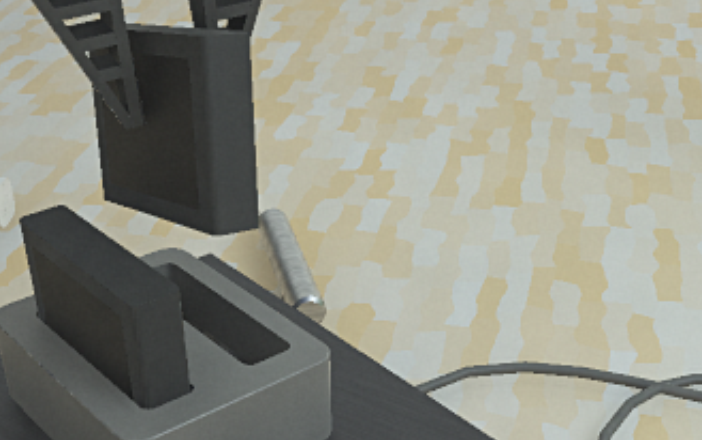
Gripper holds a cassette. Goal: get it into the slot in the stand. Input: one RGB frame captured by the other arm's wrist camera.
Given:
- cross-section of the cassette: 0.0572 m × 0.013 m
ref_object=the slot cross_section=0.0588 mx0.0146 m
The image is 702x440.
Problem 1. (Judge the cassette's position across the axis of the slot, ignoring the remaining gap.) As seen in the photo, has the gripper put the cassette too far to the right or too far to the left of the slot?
It has put it too far to the left.
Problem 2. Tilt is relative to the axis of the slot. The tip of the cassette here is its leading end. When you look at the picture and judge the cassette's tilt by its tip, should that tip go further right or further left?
The tip should go further right.
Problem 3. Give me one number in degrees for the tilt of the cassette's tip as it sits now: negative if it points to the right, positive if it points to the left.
+2°
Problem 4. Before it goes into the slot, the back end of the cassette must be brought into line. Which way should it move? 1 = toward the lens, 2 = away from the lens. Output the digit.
1
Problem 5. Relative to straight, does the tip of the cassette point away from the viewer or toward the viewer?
toward
